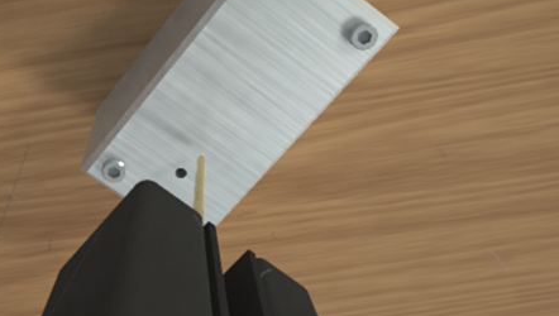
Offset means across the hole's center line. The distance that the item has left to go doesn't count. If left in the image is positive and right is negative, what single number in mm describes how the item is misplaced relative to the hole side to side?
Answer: -4.6 mm

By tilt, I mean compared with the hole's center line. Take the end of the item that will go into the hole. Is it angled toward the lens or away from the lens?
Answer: Away from the lens

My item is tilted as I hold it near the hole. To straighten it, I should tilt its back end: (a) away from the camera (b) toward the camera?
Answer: a

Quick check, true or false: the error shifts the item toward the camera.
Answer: True

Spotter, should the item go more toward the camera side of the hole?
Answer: No

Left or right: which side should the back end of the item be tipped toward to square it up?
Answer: Right
